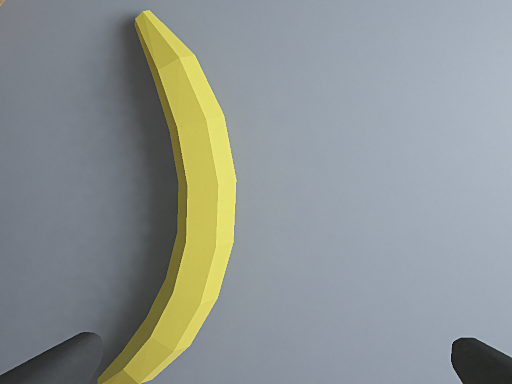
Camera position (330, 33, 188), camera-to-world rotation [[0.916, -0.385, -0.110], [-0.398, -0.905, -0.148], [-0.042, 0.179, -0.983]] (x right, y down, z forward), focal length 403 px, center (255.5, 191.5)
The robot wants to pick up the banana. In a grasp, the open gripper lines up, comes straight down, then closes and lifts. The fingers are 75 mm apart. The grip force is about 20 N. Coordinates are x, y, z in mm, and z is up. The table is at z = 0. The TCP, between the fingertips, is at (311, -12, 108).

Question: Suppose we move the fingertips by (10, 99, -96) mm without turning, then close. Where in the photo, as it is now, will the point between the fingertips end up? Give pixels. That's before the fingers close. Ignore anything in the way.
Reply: (202, 5)

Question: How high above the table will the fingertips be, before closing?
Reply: 12 mm

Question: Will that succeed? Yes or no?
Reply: No

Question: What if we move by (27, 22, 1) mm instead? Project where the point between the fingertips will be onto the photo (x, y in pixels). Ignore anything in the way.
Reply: (357, 212)

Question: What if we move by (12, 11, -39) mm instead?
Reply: (294, 232)

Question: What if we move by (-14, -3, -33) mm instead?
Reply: (234, 313)

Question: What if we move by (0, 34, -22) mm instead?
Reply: (220, 189)

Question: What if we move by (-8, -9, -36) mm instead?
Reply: (260, 317)
